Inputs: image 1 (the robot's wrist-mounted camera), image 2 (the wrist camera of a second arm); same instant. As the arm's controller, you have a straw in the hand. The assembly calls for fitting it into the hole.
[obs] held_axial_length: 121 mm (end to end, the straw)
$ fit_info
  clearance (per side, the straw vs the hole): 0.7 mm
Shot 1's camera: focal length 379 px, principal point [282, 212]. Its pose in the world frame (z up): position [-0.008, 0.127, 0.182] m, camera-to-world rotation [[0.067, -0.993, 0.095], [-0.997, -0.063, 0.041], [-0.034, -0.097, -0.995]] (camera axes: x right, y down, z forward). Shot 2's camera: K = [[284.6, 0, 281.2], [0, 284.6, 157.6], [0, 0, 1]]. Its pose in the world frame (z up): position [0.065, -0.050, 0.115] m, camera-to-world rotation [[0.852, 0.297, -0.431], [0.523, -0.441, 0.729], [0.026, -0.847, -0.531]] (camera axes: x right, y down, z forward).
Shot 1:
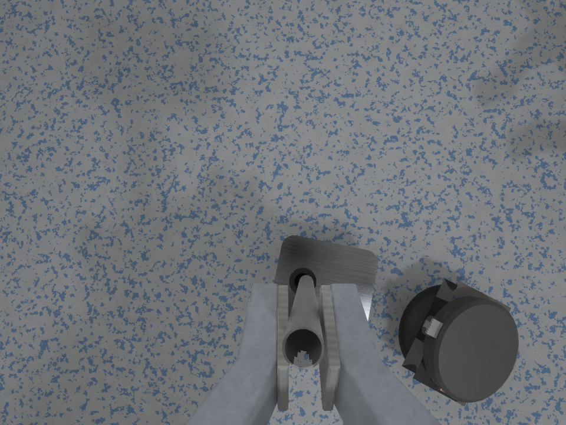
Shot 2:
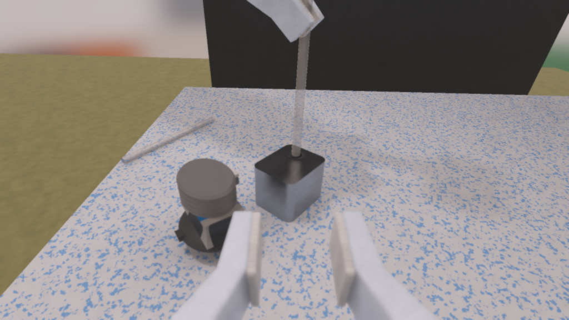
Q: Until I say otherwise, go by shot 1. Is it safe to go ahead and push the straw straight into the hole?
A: Not yet. Move the straw 1.6 mm left. Then guide it straight in.
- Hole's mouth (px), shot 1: [302, 281]
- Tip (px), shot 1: [306, 282]
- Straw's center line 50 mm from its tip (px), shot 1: [305, 294]
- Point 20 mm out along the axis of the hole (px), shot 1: [303, 285]
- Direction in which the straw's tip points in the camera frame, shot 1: [0.07, 0.10, 0.99]
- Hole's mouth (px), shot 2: [296, 154]
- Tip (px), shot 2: [295, 154]
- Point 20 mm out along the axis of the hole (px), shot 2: [298, 132]
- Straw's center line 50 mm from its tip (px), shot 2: [300, 92]
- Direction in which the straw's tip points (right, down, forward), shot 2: [-0.04, 0.86, 0.51]
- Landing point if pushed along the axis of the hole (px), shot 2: [295, 155]
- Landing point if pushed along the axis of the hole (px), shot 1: [306, 282]
